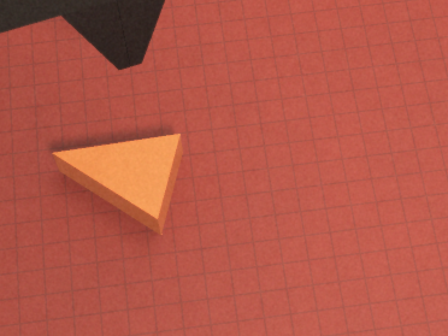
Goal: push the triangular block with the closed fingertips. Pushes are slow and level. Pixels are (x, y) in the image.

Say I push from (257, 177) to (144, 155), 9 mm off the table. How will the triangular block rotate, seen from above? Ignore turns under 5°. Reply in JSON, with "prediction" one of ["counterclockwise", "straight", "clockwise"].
{"prediction": "counterclockwise"}
